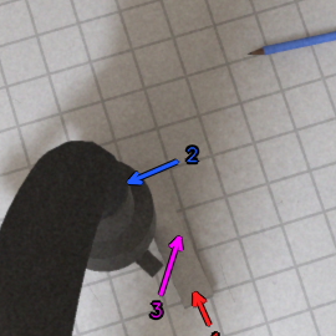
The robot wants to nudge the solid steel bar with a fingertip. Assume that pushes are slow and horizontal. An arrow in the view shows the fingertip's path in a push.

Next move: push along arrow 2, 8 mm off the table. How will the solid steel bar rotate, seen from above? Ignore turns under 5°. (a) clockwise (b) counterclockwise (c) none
b
